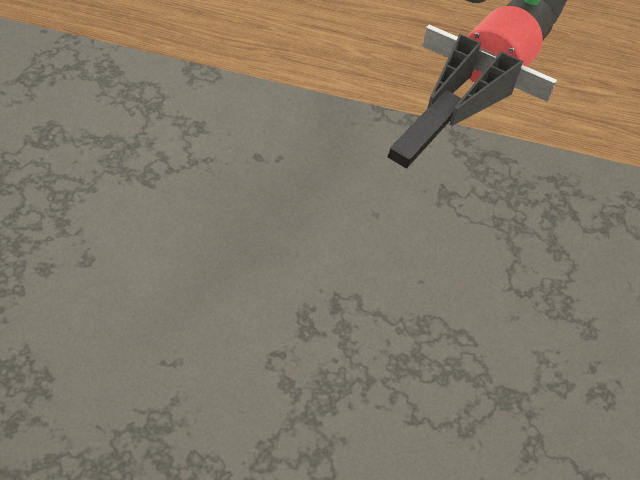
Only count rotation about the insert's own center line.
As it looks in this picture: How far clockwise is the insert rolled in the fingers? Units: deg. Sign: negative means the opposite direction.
6
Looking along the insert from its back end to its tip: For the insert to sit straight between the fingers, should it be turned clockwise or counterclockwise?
Clockwise
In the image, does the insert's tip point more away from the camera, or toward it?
Toward
